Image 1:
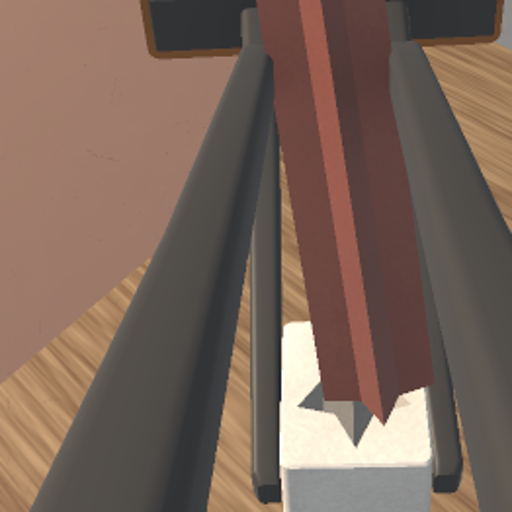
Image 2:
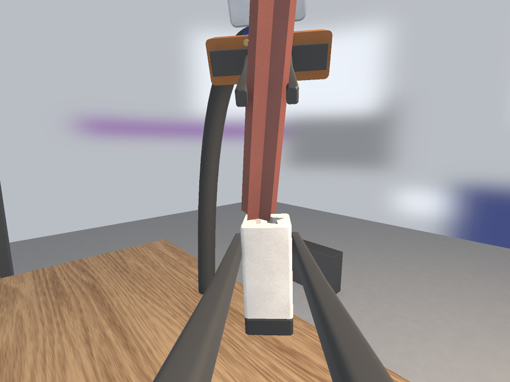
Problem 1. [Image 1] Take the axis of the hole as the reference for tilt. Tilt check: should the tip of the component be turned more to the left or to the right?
left

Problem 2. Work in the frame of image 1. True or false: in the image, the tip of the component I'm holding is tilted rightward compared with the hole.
True

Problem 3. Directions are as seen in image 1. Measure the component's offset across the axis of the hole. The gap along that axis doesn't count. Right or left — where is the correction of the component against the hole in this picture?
Left

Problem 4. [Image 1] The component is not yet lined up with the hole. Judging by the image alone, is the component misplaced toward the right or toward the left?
Toward the right

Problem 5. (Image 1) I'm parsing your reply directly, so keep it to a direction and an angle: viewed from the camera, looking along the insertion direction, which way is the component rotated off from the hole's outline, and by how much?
counterclockwise 4°

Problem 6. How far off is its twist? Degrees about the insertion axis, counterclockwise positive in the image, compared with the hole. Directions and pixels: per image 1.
+4

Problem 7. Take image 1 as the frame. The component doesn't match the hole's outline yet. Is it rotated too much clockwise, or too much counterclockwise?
It's rotated too much counterclockwise.

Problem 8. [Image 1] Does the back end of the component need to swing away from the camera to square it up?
No
